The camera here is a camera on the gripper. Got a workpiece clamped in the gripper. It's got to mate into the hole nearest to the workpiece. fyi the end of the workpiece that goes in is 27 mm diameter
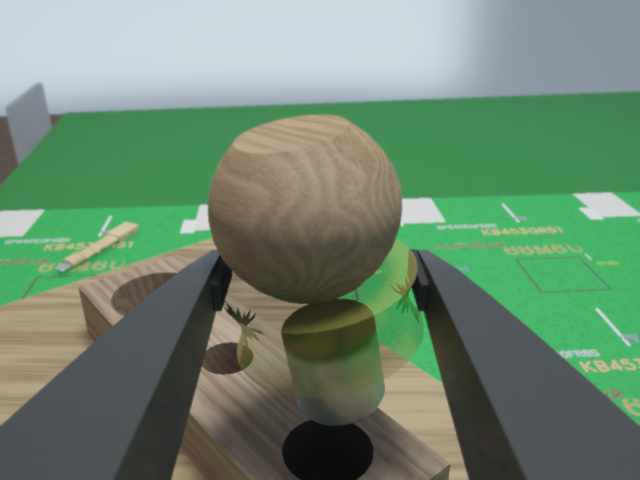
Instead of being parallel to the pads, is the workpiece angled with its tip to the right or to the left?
right

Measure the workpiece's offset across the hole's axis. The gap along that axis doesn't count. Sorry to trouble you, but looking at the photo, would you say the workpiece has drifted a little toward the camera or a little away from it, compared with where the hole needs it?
away

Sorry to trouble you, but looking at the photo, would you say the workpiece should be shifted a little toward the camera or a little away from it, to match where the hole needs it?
toward

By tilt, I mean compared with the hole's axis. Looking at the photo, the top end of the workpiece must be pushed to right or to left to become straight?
right

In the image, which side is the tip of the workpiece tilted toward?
Right
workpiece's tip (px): (341, 394)
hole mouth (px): (327, 449)
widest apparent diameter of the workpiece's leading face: 84 px
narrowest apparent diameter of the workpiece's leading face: 57 px
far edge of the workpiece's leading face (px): (341, 367)
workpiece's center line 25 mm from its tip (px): (328, 327)
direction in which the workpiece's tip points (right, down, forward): [0.16, 0.88, 0.44]
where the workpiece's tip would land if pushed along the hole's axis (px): (340, 428)
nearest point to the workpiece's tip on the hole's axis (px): (328, 415)
